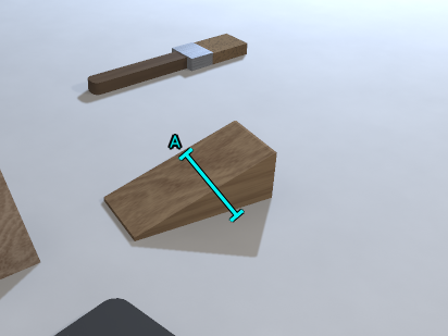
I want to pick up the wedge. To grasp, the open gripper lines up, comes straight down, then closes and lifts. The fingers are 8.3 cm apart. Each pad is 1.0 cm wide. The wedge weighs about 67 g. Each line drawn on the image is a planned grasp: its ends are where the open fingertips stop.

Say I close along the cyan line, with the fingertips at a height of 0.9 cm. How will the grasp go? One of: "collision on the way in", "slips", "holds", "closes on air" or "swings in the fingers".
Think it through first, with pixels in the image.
Open fingertips: [185, 154] and [236, 215]
Way in: clear.
The fingers overlap it by 1.9 cm from their tips.
Width at the pads: 5.1 cm
Once gripped, the pads press on it about 5° from head-on.
Weight: about 67 g
Center of mass: [207, 178], 0.2 cm horizontally from the middle of where it's gripped
The pads can hold that.
Answer: holds
